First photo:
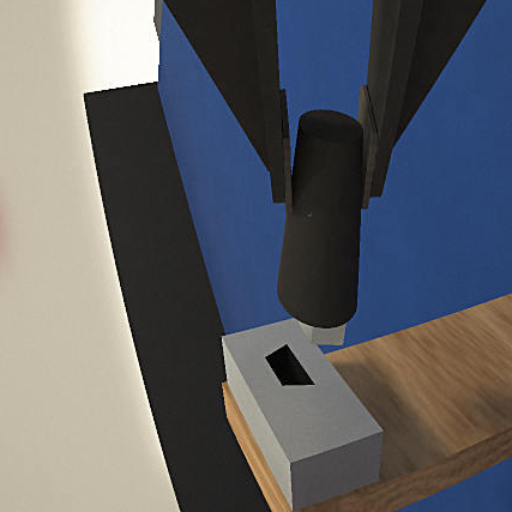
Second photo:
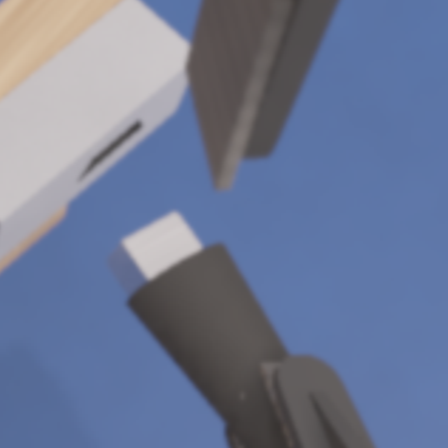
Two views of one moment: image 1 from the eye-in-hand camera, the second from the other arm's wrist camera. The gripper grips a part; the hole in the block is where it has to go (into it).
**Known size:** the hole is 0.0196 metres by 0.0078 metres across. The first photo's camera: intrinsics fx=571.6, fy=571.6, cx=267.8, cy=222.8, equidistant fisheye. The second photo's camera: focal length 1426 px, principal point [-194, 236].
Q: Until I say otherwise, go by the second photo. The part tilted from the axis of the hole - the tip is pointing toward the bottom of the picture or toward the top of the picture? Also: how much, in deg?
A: up, 11°
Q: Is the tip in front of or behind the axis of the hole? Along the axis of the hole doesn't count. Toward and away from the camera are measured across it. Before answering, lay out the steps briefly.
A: The second photo: tip at [145, 233], hole at [112, 147]
The first photo: tip at [313, 324], hole at [286, 367]
Let g be the gap along the axis, d the offset away from the second photo's camera, and s the offset downward in the second photo
s ≈ 7.8 mm
In the second photo it looks 16.4 mm out along the axis: 0.98 g + 0.21 d = 16.4
In the first photo it looks 7.2 mm across the axis (right is positive): 0.72 d + 0.7 s = 7.2
Solving: g = 16.2 mm, d = 2.4 mm
Answer: behind
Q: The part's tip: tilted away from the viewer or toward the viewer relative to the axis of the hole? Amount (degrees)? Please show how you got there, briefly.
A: If it were straight, the part would be seen about 81° from end-on
It's seen about 76° from end-on
Its back end leans 81 - 76 = 5° toward the viewer, so its tip points away from the viewer
Answer: away, 5°
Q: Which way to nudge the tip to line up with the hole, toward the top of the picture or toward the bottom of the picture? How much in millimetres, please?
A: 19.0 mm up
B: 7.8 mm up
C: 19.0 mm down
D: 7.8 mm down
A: B
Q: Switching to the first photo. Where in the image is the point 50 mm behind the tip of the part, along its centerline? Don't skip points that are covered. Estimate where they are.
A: [329, 140]
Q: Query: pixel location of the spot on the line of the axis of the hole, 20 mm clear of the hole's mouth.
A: [283, 304]
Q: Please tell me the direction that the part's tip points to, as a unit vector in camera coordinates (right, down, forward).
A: [-0.01, 0.81, 0.58]
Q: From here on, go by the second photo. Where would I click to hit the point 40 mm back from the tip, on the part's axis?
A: [266, 403]
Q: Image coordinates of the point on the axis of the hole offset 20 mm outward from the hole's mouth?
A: [186, 216]
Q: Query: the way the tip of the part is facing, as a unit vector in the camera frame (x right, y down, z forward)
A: [-0.48, -0.80, 0.35]
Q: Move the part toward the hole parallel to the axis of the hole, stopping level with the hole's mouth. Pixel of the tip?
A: [86, 177]
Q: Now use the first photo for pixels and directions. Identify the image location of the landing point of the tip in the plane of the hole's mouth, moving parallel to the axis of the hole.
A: [314, 374]
